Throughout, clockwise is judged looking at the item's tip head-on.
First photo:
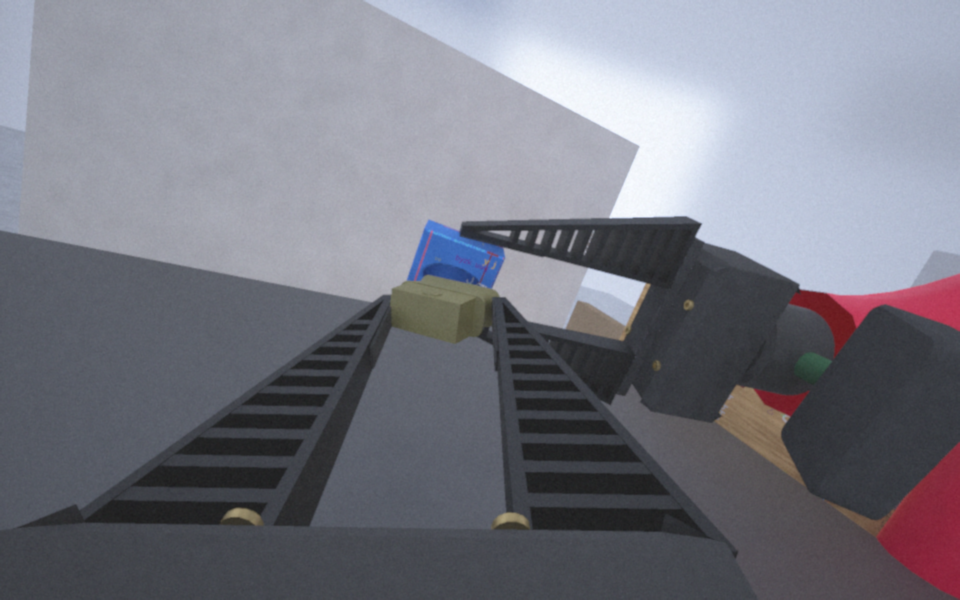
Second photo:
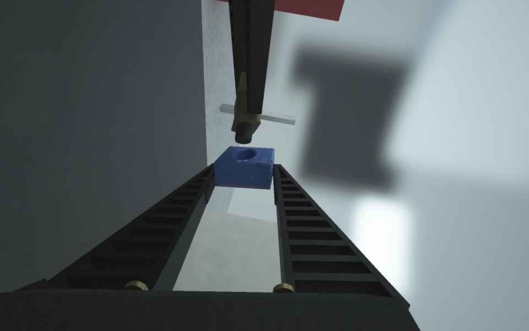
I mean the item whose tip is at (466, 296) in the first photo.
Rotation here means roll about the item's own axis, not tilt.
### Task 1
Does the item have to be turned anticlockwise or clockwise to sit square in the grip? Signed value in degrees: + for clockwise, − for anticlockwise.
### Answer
6.8

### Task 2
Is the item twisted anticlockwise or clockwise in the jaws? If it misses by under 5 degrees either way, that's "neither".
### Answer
Anticlockwise
